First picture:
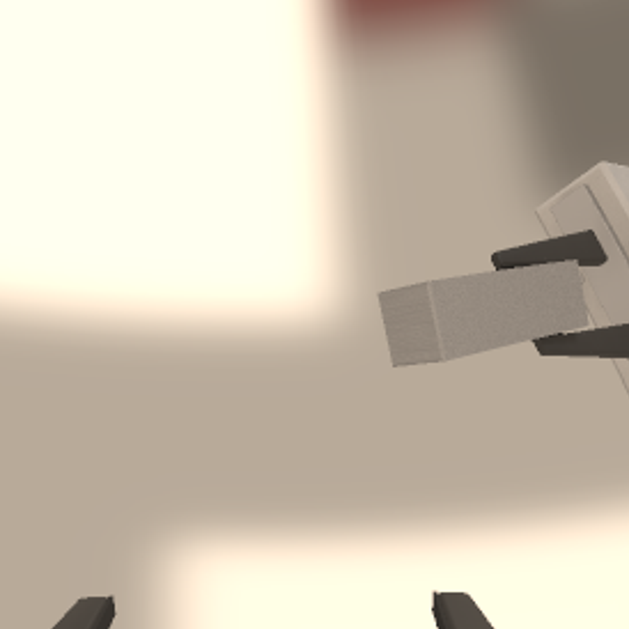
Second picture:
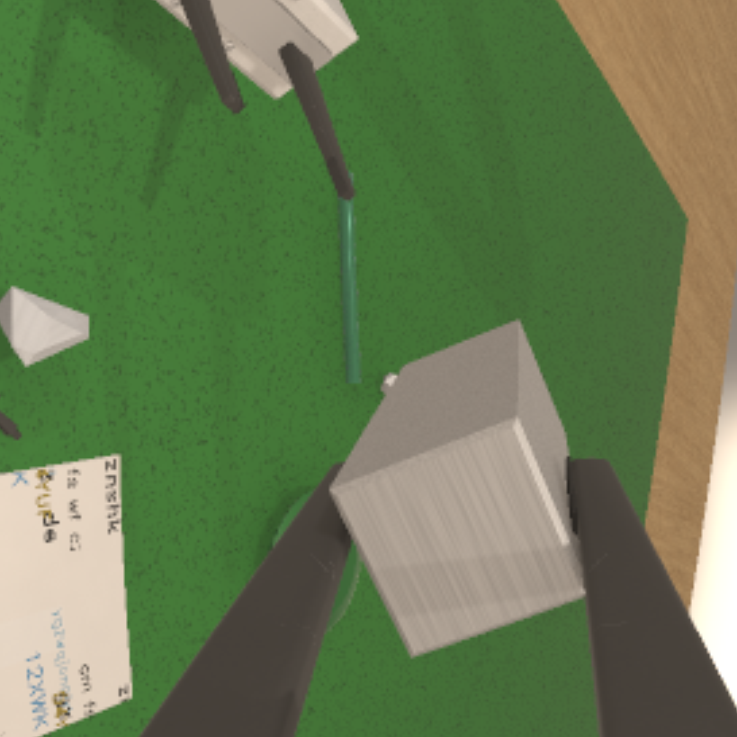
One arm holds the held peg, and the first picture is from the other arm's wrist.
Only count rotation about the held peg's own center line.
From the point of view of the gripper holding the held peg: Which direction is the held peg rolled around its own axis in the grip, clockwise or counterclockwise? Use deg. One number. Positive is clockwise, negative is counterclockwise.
-21
